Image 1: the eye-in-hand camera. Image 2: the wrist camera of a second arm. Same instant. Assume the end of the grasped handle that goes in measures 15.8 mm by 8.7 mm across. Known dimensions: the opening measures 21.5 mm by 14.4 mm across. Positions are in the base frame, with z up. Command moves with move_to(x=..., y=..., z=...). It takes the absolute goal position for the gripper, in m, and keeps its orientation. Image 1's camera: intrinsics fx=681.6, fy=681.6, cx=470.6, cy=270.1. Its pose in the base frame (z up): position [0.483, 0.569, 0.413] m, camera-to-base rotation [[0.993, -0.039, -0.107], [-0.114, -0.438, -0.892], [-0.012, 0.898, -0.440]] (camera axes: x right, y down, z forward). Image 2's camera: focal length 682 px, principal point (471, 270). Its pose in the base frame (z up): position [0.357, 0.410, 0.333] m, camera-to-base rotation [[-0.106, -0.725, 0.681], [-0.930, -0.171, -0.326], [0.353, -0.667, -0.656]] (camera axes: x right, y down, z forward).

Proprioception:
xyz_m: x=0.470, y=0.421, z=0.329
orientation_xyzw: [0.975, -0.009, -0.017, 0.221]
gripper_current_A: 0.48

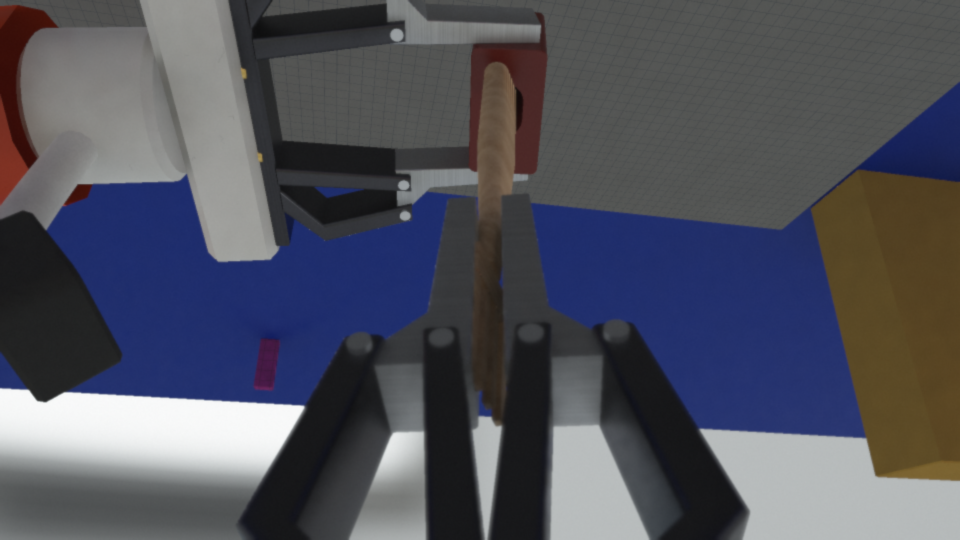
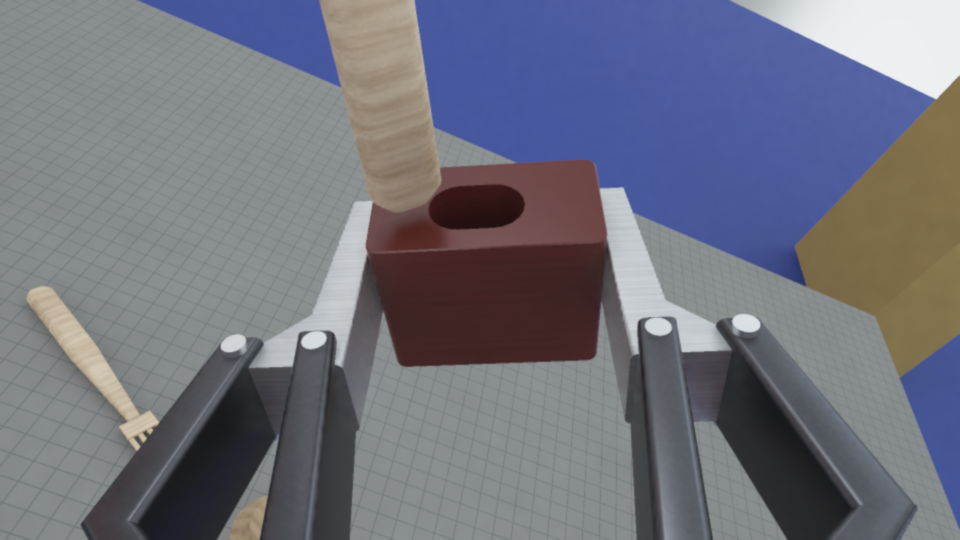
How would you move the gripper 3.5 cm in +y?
move_to(x=0.470, y=0.456, z=0.329)

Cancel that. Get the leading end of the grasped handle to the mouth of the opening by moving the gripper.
move_to(x=0.470, y=0.406, z=0.331)
